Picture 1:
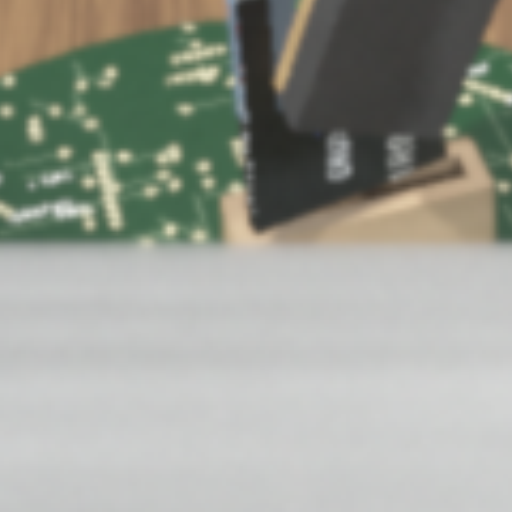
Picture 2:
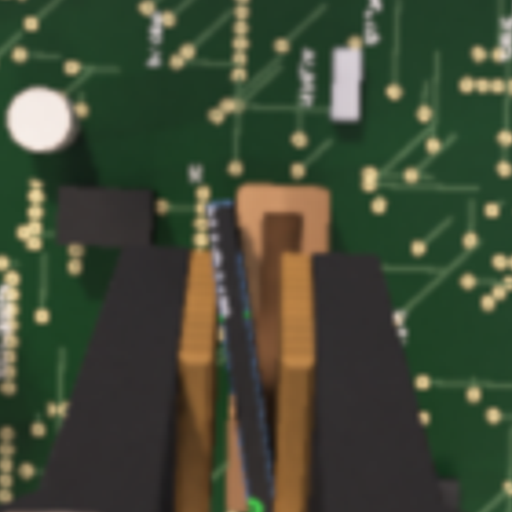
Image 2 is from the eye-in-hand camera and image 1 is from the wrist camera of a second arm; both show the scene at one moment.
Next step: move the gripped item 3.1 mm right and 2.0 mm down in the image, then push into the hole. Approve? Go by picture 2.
No. Twist the gripped item 10° clockwise, as seen from its rear end. Then make that move, and slide it straight in.

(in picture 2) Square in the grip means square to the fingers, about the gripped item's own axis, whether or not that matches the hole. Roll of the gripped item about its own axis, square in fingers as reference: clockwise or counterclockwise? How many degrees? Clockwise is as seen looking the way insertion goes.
Counterclockwise, 10°
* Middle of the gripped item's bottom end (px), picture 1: [349, 191]
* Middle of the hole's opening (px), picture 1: [357, 191]
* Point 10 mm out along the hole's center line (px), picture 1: [355, 124]
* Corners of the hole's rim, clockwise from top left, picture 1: [244, 205], [457, 154], [468, 176], [253, 229]
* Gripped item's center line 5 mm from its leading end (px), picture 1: [347, 157]
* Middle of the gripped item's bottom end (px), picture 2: [243, 333]
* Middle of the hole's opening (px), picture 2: [277, 350]
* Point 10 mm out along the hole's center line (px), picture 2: [277, 362]
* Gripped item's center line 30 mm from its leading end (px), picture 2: [241, 362]
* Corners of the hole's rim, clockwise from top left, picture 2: [262, 211], [303, 213], [292, 489], [251, 487]
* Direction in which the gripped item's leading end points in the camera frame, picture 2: [-0.05, -0.03, 1.00]
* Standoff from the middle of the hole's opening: 3.3 mm
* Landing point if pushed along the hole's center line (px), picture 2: [244, 329]
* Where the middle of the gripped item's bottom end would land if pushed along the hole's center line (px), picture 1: [350, 214]

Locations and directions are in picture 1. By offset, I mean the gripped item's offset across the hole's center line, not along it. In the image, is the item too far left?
Yes

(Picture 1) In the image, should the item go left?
No
